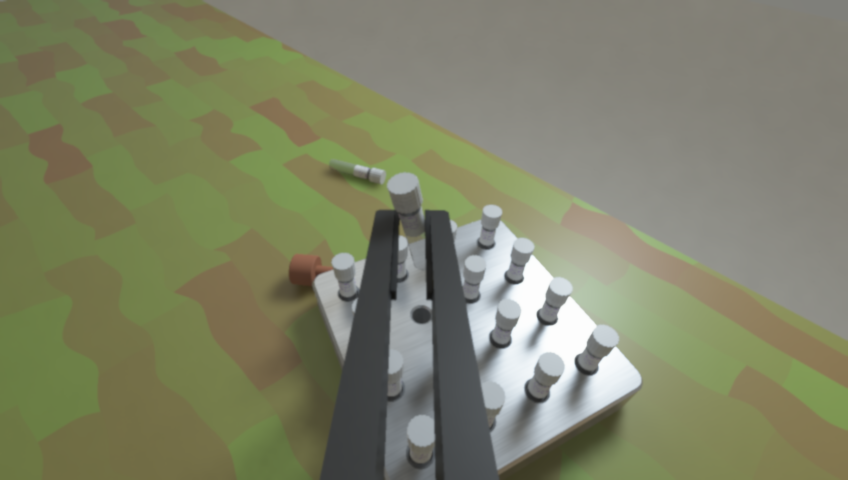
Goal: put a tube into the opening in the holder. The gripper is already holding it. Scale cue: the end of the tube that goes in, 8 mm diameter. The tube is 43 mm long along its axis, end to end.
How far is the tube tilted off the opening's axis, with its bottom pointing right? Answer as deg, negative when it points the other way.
10.5
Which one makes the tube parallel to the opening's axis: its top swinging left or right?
right
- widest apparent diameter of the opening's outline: 19 px
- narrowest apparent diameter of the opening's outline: 16 px
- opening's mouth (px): (421, 314)
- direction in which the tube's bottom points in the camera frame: [0.16, 0.63, 0.76]
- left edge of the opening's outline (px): (411, 314)
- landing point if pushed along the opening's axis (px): (421, 320)
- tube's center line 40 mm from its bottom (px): (404, 189)
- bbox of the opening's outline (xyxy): [411, 306, 431, 322]
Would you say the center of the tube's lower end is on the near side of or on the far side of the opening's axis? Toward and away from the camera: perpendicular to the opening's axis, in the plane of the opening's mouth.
near side
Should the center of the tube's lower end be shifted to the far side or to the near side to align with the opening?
far side
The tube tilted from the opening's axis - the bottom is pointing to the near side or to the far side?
far side
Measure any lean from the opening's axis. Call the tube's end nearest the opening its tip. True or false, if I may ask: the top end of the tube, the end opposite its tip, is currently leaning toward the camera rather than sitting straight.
True
